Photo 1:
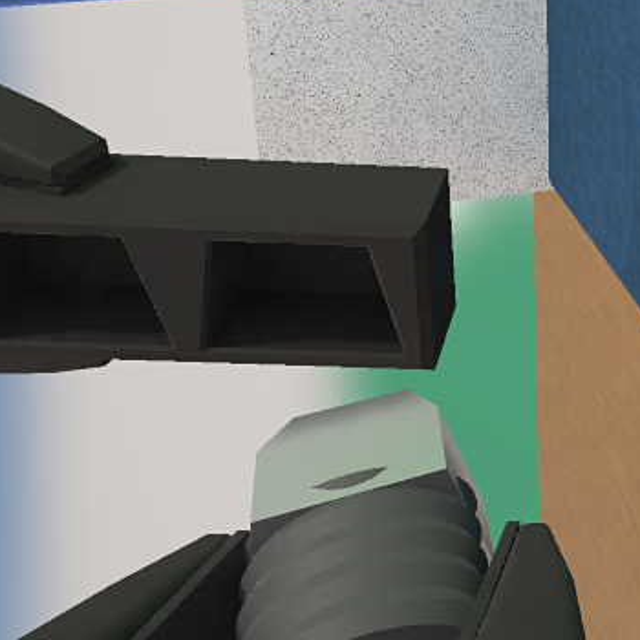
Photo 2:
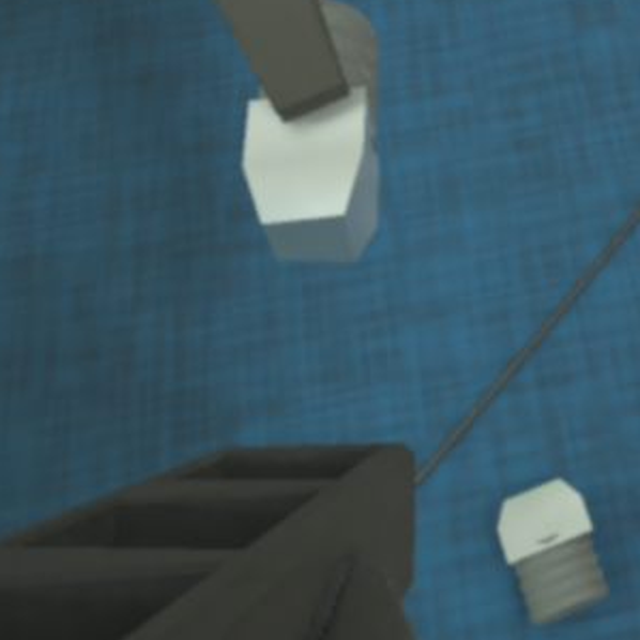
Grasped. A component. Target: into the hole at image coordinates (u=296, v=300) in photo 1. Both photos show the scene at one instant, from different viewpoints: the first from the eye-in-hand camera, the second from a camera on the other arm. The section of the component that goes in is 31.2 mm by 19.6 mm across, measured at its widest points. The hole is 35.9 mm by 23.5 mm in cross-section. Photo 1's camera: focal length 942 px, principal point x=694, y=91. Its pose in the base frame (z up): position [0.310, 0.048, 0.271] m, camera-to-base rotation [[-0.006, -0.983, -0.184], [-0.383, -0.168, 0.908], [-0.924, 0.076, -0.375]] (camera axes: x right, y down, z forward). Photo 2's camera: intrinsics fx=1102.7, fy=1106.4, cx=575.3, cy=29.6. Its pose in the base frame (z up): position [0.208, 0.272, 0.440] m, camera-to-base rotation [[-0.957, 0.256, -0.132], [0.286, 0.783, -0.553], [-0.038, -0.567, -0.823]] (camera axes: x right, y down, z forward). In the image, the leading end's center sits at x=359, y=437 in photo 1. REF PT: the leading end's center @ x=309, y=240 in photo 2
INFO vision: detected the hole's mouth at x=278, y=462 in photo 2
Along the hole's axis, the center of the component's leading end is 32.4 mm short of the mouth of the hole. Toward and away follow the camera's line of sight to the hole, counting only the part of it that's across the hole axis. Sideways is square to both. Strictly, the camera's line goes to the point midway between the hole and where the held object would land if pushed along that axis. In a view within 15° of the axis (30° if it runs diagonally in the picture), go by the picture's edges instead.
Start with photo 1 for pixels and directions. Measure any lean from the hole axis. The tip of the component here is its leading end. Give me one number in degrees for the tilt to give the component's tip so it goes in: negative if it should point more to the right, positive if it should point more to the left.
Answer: -16°
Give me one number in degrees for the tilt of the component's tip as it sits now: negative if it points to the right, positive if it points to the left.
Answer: +16°
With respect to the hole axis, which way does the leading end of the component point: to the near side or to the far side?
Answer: far side
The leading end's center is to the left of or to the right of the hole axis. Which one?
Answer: right
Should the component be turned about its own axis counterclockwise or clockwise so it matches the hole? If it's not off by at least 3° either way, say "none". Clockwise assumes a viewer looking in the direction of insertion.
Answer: clockwise
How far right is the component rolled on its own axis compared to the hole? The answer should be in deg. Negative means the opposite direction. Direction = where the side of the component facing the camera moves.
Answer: -5
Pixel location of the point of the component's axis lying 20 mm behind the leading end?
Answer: x=364, y=546
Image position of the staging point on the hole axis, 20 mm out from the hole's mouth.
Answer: x=251, y=380
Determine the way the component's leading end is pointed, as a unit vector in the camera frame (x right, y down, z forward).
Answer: [-0.34, -0.38, 0.86]
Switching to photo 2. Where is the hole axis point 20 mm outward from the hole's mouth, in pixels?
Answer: x=283, y=317
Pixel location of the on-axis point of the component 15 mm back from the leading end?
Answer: x=315, y=160
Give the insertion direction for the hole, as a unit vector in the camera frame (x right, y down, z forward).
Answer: [0.03, 0.97, -0.24]
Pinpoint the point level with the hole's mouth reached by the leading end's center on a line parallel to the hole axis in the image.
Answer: x=303, y=445
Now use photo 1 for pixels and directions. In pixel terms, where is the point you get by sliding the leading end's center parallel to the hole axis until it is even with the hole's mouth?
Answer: x=414, y=299
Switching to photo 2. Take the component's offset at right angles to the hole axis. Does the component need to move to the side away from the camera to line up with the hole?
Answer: No
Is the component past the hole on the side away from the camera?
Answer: Yes
